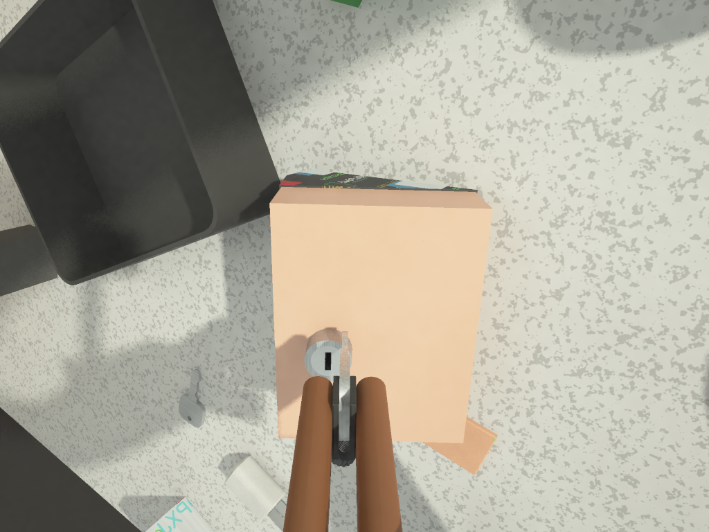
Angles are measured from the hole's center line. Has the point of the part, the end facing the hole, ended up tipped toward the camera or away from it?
Toward the camera
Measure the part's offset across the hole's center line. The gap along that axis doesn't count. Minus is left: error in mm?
5.9 mm
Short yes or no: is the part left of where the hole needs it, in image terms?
No
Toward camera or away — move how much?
13.5 mm away from the camera.
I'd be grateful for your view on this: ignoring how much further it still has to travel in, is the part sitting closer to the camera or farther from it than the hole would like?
closer
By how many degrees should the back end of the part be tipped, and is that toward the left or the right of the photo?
2°, toward the left.
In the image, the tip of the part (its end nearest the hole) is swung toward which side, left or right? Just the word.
left
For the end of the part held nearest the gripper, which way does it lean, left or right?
right
